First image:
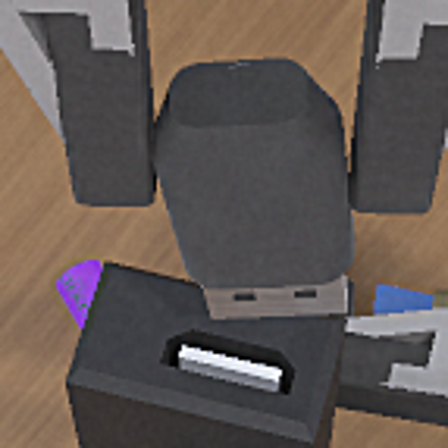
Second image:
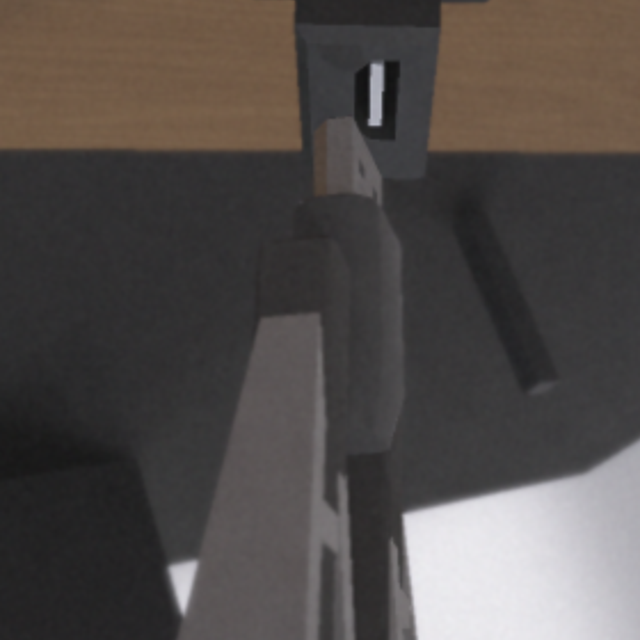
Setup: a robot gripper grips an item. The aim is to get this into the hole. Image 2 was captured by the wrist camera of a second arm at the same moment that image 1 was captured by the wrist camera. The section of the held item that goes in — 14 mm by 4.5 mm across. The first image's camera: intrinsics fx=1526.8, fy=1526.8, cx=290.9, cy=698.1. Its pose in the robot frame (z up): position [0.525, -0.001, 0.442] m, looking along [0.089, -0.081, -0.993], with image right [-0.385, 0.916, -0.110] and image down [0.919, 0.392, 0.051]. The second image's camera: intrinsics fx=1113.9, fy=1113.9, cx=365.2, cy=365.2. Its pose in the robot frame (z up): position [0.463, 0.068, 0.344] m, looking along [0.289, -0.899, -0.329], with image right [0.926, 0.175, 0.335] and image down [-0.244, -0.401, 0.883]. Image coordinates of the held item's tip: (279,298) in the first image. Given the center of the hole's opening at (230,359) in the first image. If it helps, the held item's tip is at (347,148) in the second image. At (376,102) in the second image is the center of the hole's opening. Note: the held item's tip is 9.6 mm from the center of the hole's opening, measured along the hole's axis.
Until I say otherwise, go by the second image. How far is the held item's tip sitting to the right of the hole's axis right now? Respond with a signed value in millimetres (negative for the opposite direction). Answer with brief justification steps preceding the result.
Tip at (347,148), hole at (376,102)
Gap along the axis ≈ 9.6 mm
Pushed straight in, it lands at (349,76)
Its miss has a component of 27.4 px to the left
Scale that way ≈ 8.87 px/mm
Offset = 27.4 / 8.87 = 3.1 mm
Final answer: -3.1
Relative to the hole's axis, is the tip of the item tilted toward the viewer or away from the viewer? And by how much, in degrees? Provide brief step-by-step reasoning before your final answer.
If it were straight, the item would be seen about 55° from end-on
It's seen about 62° from end-on
Its rear end leans 62 - 55 = 7° away from the viewer, so its tip points toward the viewer
Final answer: 7 deg toward
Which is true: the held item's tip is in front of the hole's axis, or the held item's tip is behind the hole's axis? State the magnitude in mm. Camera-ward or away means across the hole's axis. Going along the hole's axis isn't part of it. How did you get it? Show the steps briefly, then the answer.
The second image: tip at (347,148), hole at (376,102)
The first image: tip at (279,298), hole at (230,359)
Let g be the gap along the axis, d the offset away from the second image's camera, and s the offset to the right in the second image
s ≈ -3.1 mm
In the second image it looks 4.9 mm out along the axis: 0.79 g + 0.61 d + 0.01 s = 4.9
In the first image it looks 5.1 mm across the axis (right is positive): -0.96 d - 0.27 s = 5.1
Solving: g = 9.7 mm, d = -4.4 mm
Final answer: 4.4 mm in front
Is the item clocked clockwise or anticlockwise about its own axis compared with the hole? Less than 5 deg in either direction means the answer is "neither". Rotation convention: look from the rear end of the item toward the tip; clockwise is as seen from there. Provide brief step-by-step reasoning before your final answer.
Across its tip, its midline runs from (326,150) to (367,146)
Matched to the hole, that would run from (326,148) to (368,148)
So it's rolled about 14° anticlockwise
Final answer: Anticlockwise
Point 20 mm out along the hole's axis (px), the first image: (229,257)
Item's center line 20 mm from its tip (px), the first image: (255,181)
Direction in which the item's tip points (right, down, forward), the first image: [0.10, 0.28, 0.95]
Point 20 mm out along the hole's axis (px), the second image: (373,254)
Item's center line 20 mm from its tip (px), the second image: (348,325)
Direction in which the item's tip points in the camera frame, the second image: [-0.01, -0.96, 0.29]
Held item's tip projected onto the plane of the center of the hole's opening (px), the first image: (277,345)
